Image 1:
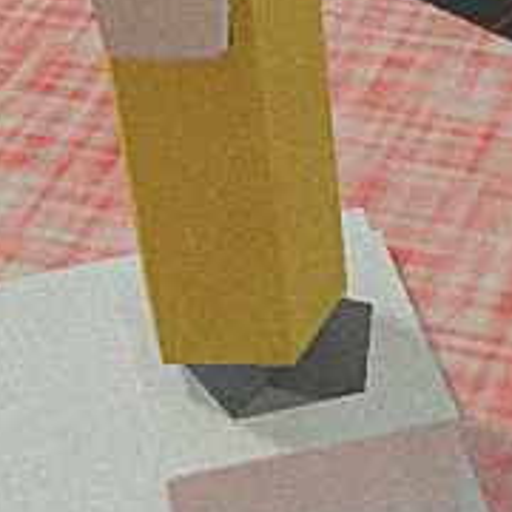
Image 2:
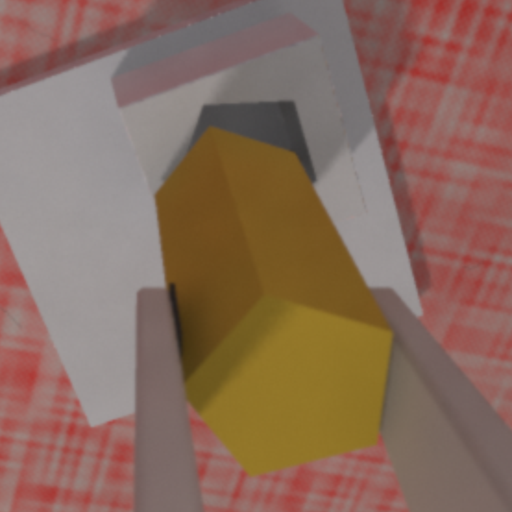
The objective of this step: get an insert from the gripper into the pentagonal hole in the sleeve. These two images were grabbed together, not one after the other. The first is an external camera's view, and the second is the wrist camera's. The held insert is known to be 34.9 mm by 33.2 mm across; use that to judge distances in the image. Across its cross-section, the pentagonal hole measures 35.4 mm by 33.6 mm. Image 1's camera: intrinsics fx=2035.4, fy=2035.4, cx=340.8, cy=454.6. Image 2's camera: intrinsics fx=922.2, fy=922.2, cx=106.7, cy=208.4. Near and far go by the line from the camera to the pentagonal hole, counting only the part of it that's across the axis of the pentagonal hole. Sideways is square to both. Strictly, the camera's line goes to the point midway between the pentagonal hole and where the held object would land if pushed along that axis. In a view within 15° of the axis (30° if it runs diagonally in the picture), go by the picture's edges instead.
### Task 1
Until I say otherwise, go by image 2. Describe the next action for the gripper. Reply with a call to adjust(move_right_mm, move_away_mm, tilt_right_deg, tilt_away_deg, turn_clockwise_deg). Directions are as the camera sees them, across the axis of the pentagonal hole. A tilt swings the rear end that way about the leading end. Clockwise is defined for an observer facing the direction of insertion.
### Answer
adjust(7.3, -3.5, 4, 1, -20)
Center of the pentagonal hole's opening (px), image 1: x=279, y=347
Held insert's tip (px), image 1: x=241, y=308
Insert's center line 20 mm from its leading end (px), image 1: x=227, y=209
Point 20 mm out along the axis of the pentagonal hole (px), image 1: x=268, y=254
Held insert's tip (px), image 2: x=230, y=194
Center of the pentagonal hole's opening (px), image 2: x=246, y=162
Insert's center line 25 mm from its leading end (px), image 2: x=244, y=238
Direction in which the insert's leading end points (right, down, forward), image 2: [0.00, -0.40, 0.92]
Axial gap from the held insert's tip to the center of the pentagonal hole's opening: 4.3 mm
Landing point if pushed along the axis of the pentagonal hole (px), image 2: x=226, y=188
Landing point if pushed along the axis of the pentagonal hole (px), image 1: x=243, y=327
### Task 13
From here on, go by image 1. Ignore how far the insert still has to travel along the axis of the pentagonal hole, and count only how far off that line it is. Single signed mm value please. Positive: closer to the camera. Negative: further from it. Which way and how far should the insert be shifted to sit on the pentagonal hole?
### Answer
5.9
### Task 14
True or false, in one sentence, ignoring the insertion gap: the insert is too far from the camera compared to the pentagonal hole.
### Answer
True, it is too far from the camera.
